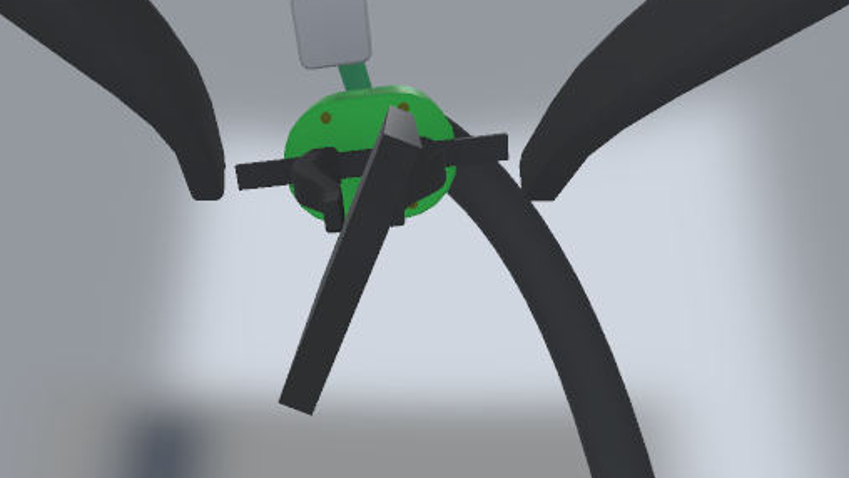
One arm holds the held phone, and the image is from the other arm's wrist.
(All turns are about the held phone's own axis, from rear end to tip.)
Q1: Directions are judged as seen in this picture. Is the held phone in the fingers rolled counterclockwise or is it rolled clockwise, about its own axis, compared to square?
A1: clockwise

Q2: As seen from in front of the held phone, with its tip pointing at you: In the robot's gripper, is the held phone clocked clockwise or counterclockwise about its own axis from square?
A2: clockwise

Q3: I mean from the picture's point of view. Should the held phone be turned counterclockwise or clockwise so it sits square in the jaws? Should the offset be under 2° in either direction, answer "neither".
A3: counterclockwise
